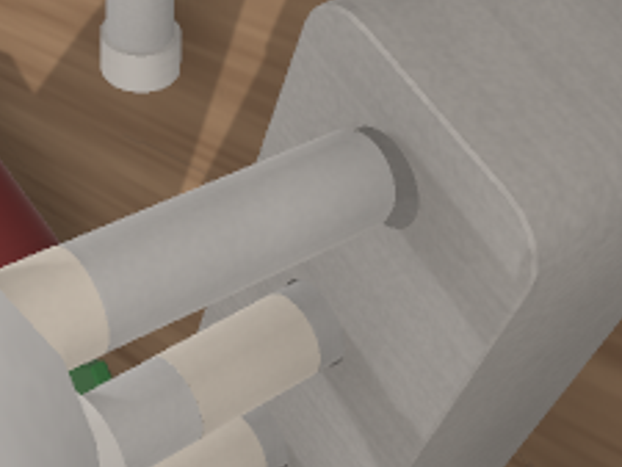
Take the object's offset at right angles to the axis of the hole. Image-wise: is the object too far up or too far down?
Too far up
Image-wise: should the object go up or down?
Down
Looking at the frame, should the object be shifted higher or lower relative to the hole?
Lower
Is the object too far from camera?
No
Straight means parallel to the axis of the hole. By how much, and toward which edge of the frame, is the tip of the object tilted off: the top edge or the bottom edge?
3° toward the bottom edge
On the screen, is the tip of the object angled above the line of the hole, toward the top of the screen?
No
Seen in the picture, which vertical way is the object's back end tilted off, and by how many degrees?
Up, 3°
